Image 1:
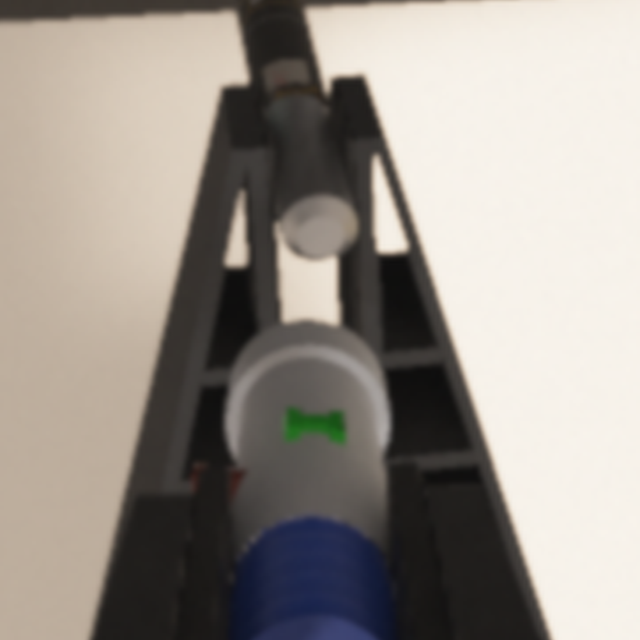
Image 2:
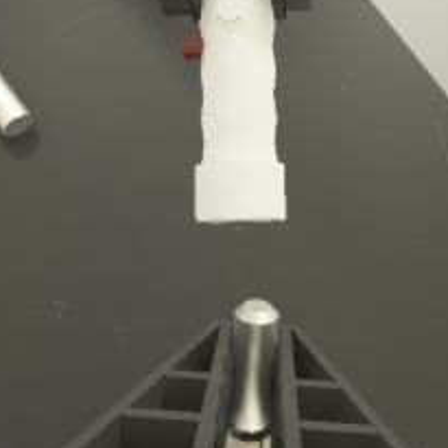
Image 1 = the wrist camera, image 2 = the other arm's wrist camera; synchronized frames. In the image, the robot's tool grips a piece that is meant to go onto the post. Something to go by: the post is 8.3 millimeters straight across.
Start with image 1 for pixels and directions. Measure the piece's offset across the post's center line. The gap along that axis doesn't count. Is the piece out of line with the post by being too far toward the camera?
No
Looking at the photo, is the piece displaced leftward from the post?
Yes
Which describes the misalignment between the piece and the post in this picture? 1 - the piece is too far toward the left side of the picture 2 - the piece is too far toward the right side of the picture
1
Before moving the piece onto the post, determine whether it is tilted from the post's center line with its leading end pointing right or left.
Right
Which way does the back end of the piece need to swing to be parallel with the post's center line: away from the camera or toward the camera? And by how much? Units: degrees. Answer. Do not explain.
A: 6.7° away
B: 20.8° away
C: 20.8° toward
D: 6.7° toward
B
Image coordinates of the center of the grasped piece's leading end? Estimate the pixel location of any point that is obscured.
(307, 391)
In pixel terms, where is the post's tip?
(320, 237)
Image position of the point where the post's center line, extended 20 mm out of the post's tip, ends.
(345, 349)
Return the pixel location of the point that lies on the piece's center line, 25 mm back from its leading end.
(309, 484)
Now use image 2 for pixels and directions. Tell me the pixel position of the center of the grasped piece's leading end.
(240, 221)
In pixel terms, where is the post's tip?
(257, 305)
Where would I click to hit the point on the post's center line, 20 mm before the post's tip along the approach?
(264, 203)
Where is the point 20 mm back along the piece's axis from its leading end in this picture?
(238, 104)
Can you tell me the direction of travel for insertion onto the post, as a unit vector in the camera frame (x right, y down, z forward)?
[-0.06, 0.96, 0.29]
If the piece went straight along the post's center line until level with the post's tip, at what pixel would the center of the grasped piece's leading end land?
(235, 319)
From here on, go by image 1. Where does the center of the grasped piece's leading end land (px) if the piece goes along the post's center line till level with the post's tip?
(287, 286)
